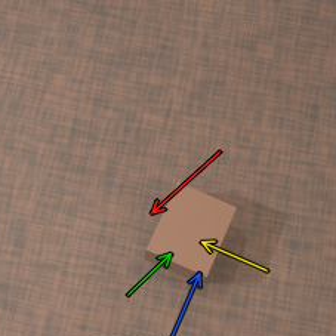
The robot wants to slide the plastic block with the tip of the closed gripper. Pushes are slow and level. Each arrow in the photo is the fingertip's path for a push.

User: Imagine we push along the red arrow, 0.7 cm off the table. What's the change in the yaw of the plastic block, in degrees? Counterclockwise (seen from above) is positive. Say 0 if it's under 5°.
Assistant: 49
